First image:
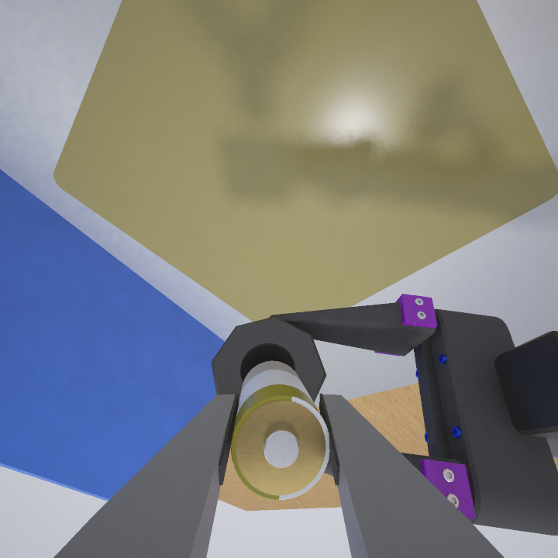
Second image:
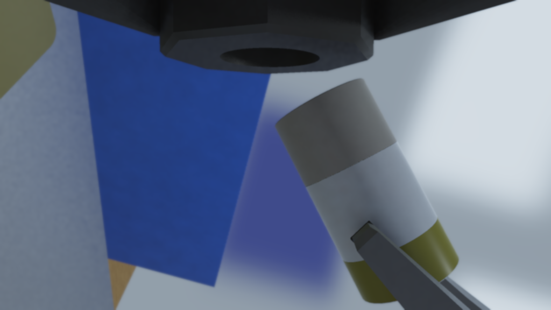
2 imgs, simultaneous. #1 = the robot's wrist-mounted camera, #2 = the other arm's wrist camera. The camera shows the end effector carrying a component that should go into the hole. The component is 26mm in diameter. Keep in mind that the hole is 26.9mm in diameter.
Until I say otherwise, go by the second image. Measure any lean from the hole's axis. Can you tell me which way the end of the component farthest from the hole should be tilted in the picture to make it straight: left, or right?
Left
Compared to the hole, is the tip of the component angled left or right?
Left.
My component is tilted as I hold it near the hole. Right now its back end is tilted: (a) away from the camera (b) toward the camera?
b
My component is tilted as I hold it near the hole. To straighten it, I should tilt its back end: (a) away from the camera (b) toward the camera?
a
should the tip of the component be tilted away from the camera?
no
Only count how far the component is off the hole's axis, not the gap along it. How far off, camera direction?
3.1 mm too close to the camera.
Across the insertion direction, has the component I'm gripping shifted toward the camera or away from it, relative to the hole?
It has shifted toward the camera.
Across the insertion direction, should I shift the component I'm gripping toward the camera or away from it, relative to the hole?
I should shift it away from the camera.
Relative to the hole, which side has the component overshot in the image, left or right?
Right
